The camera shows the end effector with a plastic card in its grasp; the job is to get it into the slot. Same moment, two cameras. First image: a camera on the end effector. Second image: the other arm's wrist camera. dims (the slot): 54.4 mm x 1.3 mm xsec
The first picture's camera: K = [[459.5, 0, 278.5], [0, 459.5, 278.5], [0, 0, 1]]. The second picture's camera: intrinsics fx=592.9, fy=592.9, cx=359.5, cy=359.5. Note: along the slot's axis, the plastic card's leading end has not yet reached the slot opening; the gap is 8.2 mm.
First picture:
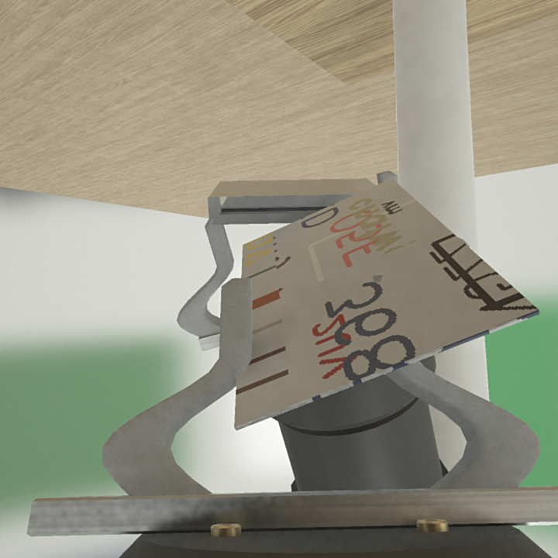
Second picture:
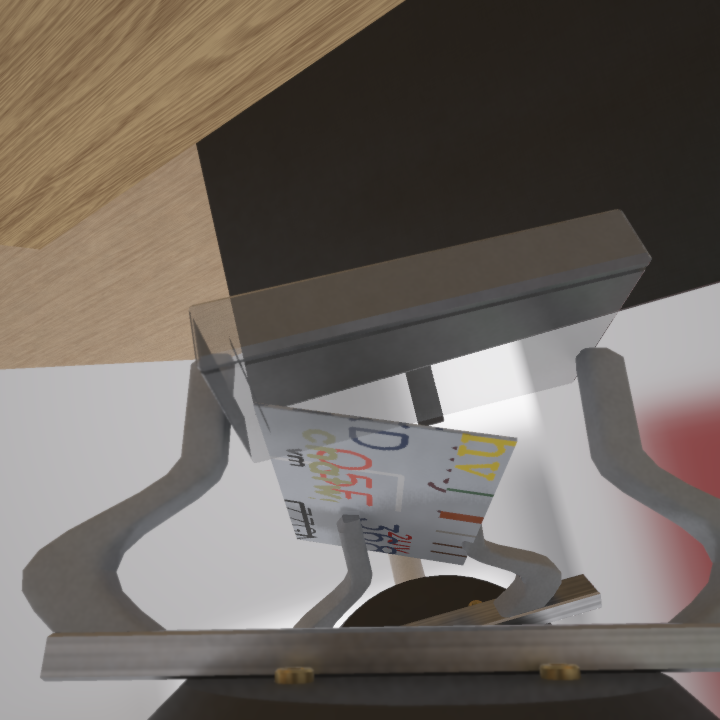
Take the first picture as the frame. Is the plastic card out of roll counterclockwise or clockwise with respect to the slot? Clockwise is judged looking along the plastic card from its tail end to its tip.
counterclockwise
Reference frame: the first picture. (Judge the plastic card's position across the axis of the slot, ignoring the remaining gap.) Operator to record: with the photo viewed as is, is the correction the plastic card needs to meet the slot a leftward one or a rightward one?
Leftward
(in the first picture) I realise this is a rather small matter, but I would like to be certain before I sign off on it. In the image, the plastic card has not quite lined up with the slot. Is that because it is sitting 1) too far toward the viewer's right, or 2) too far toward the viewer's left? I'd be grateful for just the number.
1
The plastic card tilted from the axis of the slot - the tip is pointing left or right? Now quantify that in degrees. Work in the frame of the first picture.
left, 2°
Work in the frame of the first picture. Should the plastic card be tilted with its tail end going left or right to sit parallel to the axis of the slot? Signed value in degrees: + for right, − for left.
-2
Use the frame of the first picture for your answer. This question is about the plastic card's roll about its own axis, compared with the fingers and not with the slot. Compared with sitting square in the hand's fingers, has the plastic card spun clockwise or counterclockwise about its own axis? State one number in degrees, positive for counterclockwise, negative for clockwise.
23
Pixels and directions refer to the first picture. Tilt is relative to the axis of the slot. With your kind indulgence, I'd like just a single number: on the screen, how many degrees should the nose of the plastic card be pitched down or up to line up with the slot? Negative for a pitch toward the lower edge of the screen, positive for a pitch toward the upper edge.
-6°
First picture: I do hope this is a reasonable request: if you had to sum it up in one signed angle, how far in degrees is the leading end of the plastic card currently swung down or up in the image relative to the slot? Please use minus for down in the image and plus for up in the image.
+6°
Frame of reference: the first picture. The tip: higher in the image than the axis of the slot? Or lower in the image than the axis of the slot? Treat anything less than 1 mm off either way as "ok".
ok
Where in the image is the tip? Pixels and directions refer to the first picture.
(315, 213)
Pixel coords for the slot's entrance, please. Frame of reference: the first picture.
(298, 209)
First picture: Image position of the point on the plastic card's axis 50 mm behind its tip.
(342, 279)
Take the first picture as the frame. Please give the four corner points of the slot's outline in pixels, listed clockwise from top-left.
(223, 208), (372, 206), (372, 209), (223, 212)
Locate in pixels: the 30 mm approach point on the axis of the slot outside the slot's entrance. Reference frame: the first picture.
(303, 230)
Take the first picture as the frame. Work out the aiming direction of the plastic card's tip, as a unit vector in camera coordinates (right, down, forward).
[-0.05, -0.44, 0.90]
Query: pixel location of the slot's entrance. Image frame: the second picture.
(410, 398)
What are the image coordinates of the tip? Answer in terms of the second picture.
(382, 421)
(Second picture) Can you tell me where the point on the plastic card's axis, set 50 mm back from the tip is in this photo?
(380, 510)
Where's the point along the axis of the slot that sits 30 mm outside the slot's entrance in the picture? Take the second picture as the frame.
(405, 452)
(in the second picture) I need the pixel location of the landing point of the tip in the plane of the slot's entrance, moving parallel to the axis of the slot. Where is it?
(382, 404)
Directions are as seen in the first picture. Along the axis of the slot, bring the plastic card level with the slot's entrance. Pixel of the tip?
(313, 208)
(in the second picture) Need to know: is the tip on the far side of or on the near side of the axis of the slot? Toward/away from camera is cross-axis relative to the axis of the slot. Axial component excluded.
near side
